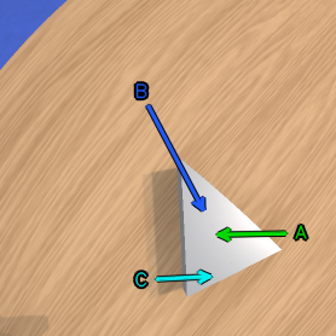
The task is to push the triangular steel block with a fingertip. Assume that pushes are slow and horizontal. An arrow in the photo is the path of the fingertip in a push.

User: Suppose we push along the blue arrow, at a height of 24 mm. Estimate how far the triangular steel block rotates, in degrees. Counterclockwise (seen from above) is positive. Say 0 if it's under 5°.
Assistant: 0
